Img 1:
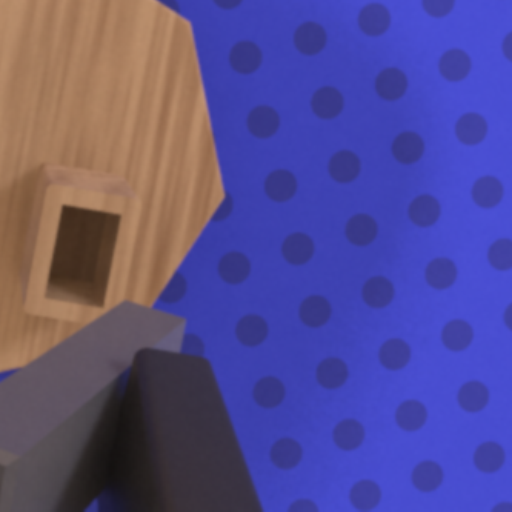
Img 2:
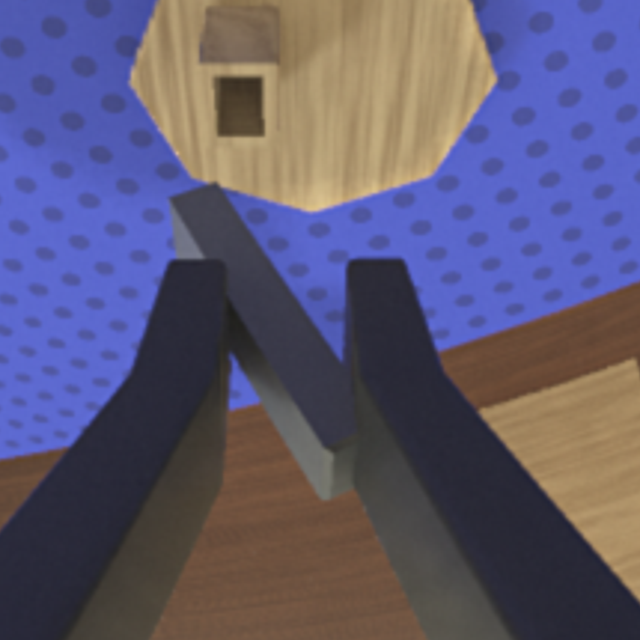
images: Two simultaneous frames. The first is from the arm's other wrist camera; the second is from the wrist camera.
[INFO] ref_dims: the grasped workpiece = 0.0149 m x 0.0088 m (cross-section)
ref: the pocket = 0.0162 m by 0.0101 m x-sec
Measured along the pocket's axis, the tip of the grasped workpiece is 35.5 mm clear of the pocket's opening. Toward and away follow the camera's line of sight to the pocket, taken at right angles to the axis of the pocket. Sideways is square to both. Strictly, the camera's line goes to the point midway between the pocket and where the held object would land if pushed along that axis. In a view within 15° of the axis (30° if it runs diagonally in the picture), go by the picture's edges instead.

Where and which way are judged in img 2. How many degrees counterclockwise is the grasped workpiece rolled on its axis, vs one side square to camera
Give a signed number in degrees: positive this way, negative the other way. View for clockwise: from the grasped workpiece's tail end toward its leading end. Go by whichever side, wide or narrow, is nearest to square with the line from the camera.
-17.8

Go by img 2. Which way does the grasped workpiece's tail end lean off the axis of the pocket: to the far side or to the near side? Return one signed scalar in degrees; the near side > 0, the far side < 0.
+5.4

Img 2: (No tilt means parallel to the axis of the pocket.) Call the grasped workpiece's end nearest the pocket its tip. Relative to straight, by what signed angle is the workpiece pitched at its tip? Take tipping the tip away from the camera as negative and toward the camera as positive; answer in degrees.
-5.4°

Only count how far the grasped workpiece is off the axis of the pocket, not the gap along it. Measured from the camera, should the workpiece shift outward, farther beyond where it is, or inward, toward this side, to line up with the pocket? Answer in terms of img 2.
Outward

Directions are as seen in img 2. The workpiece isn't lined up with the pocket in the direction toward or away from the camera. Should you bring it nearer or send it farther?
Farther

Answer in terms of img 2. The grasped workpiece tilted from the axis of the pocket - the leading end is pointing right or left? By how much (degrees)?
Left, 26.4°

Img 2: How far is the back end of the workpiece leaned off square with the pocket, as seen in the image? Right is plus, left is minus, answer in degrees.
26.4°

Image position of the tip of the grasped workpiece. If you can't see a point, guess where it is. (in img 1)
[147, 359]

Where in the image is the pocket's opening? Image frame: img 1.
[82, 256]

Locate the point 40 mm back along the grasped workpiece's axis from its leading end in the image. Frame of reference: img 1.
[27, 462]

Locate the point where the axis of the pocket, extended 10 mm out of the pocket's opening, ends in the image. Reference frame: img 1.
[88, 272]

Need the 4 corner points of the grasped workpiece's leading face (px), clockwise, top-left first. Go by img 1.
[132, 306], [180, 321], [162, 413], [114, 397]

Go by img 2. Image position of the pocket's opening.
[239, 107]

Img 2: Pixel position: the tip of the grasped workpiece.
[193, 217]

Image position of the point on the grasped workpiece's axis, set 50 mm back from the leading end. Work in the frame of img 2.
[335, 438]

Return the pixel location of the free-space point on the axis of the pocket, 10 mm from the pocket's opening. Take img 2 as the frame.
[237, 139]

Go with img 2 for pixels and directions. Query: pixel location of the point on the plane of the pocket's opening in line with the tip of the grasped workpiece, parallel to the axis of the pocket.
[207, 91]

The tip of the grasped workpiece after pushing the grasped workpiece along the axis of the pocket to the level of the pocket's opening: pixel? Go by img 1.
[115, 286]

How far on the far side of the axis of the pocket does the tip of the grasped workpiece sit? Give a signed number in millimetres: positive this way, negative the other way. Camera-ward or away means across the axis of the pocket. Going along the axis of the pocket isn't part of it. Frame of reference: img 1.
+6.9

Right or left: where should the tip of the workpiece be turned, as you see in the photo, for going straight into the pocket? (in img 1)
left
